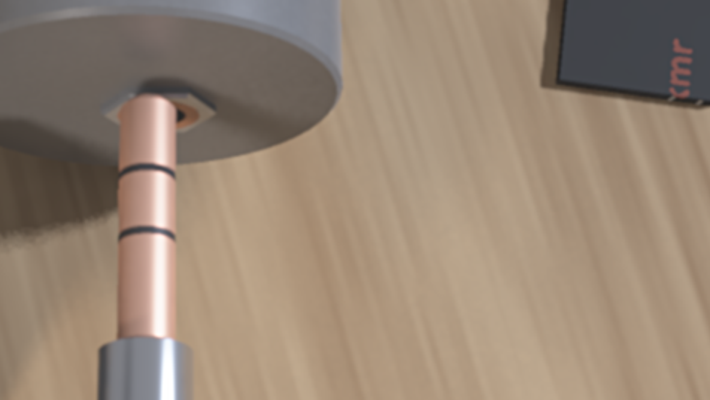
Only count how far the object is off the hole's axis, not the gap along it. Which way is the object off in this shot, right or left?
It's off to the left.

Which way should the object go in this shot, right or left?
It should go right.

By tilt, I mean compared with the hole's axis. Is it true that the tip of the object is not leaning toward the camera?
Yes

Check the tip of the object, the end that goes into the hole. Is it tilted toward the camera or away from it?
Away from it

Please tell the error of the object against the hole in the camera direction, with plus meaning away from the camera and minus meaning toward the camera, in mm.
-8.3 mm

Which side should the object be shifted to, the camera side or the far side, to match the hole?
The far side, 8.3 mm.
